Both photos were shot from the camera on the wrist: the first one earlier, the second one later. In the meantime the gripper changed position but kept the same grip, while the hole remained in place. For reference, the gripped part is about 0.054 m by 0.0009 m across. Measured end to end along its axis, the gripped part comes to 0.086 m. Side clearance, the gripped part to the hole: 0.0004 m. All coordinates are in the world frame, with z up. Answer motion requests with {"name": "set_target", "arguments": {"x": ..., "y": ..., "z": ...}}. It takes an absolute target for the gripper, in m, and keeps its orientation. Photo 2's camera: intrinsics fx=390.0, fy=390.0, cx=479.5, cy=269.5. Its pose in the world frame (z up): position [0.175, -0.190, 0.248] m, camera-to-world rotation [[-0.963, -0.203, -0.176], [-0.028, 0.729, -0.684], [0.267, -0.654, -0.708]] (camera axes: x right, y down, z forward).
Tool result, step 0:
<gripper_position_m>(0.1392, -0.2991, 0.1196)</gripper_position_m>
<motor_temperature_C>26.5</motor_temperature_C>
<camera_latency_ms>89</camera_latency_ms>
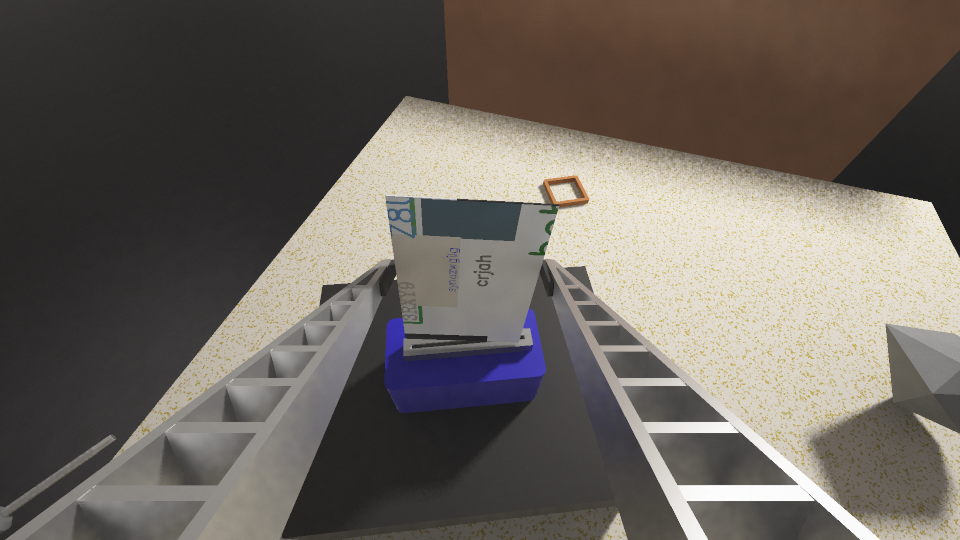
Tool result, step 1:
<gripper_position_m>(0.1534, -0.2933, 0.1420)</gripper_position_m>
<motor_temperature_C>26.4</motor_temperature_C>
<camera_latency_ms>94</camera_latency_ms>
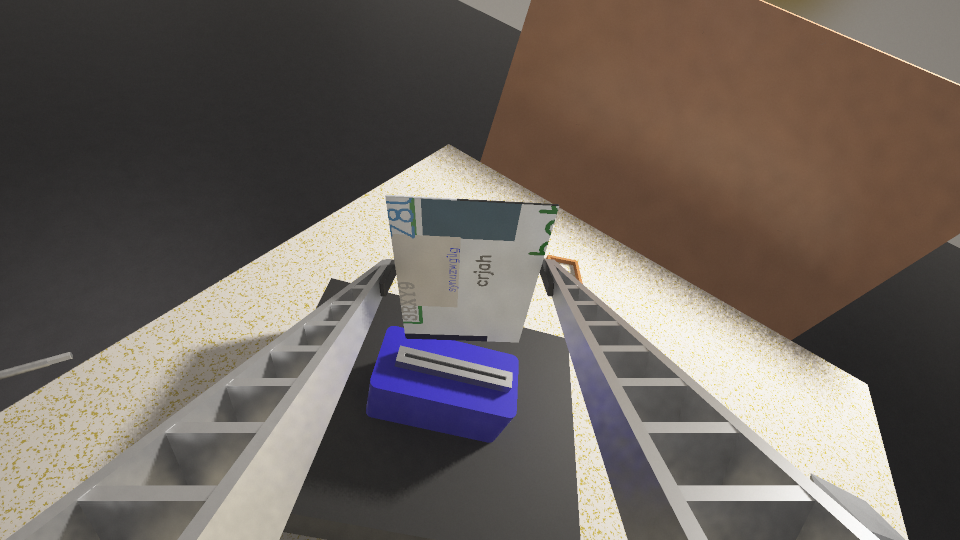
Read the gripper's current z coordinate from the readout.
0.1420
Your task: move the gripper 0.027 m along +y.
{"name": "set_target", "arguments": {"x": 0.1534, "y": -0.2663, "z": 0.1420}}
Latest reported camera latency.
94 ms
